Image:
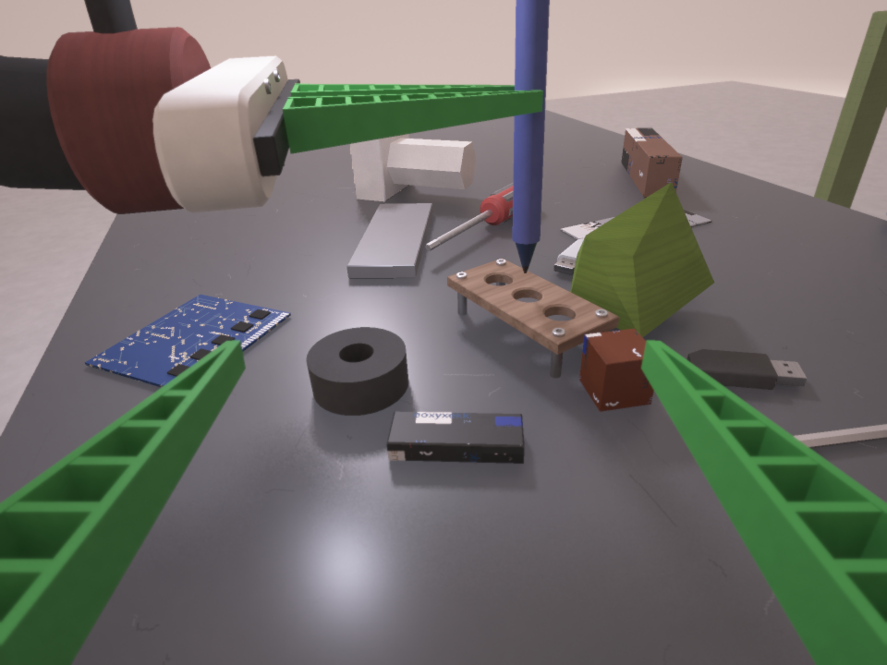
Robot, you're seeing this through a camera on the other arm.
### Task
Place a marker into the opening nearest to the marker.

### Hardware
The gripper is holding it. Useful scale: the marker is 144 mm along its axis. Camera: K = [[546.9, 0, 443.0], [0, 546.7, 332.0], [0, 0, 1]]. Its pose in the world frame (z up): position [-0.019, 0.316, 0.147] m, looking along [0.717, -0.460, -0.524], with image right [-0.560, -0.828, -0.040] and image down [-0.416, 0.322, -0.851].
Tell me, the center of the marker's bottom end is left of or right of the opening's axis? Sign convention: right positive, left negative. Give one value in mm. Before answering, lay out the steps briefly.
Leading end at x=525, y=273, opening at x=527, y=294
Gap along the axis ≈ 9.4 mm
Pushed straight in, it lands at x=524, y=290
Its miss has a component of 3.5 px left
Scale that way ≈ 2.07 px/mm
Offset = 3.5 / 2.07 = 1.7 mm
Answer: -1.7

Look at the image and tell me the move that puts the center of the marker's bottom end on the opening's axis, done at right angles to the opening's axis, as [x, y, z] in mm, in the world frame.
[-4.4, 1.8, 0.0]

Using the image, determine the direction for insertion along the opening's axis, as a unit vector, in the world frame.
[0.00, 0.00, -1.00]

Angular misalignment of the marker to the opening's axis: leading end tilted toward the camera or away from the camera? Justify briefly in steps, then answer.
Leading end at x=525, y=273
50 mm back along its center line: x=528, y=167
If it were straight, that would be at x=529, y=168
The difference has a component of 1.6 px away from the camera
At about 0.62 px/mm, that's 1.6 / 0.62 = 2.6 mm
Its upper end leans asin(2.6 / 50) = 3° that way, so its leading end points toward the camera
Answer: Toward

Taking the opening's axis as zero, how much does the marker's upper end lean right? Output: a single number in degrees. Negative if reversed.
-1

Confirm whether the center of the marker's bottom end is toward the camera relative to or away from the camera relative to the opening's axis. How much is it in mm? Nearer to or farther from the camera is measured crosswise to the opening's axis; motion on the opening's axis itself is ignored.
Away, 4.4 mm

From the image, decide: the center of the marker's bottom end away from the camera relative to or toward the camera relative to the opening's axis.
Away
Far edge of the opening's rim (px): x=528, y=287
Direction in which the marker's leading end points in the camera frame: [0.05, 0.88, 0.48]
